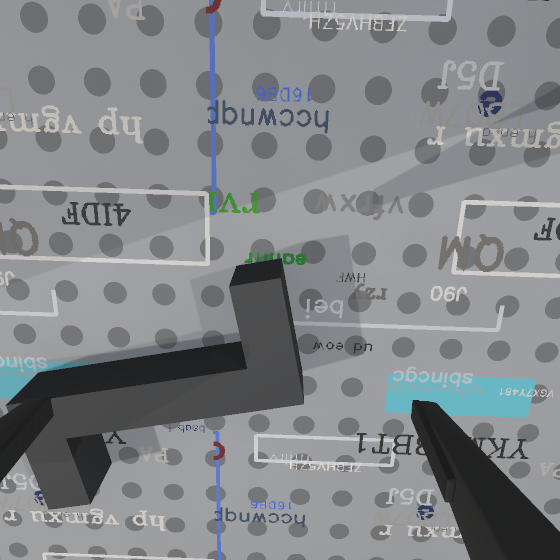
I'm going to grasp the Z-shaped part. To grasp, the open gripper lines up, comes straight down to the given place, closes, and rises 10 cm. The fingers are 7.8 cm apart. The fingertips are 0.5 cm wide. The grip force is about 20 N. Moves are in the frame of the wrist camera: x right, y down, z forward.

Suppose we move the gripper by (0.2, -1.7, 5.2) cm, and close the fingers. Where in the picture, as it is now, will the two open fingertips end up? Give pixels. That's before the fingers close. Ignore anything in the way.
(133, 312) and (373, 313)

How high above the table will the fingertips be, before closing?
2.8 cm

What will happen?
The fingers miss it, and close on air.

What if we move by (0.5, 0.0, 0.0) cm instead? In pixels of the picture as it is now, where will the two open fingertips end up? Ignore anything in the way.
(74, 406) and (433, 408)

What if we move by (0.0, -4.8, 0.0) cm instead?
(52, 188) and (411, 187)

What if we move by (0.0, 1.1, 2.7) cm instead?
(99, 420) and (384, 422)
